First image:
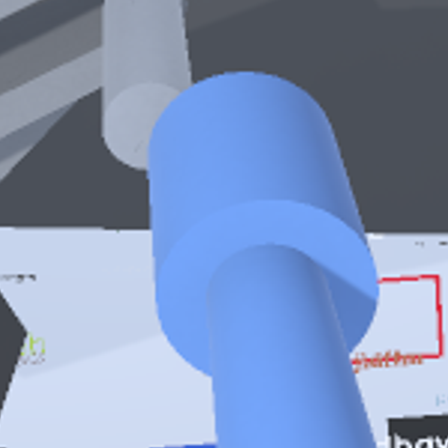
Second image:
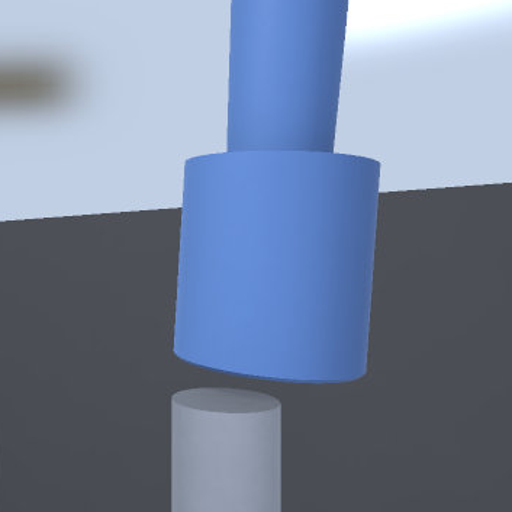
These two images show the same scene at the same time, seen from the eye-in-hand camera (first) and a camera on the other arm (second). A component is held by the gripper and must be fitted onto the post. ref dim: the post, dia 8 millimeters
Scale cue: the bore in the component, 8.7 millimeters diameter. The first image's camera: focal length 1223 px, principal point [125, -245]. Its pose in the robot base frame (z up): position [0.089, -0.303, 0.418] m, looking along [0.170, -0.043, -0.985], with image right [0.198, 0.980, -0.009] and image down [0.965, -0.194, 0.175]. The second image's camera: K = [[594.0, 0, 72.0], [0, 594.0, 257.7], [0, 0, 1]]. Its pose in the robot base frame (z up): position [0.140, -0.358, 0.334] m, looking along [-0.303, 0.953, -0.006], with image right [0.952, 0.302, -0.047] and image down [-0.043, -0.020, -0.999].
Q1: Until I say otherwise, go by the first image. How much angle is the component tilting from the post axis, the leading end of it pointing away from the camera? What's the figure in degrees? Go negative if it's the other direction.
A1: -3.7
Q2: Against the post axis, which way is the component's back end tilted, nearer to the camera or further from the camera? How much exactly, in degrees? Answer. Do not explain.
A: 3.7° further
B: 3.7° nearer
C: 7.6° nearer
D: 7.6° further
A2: A
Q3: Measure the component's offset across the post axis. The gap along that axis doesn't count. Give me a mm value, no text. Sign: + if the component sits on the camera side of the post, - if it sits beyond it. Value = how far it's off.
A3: -2.5
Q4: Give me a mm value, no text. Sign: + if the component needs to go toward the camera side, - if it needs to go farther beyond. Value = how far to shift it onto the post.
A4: 2.5
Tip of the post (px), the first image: [150, 126]
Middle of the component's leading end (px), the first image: [241, 153]
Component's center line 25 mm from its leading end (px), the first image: [283, 384]
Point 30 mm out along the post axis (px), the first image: [166, 378]
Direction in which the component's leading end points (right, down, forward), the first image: [-0.02, -0.27, 0.96]
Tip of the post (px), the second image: [224, 399]
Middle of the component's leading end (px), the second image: [265, 361]
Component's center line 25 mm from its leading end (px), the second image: [283, 70]
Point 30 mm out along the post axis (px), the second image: [223, 6]
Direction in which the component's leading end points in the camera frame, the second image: [-0.05, 1.00, 0.03]
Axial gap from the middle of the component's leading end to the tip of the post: 1.8 mm
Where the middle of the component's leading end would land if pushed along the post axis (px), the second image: [265, 382]
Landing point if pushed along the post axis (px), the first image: [238, 142]
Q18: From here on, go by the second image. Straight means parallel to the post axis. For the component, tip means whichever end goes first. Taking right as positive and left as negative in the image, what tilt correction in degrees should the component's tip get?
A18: 3.7°
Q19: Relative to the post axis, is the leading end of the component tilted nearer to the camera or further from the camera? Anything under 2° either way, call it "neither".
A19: neither
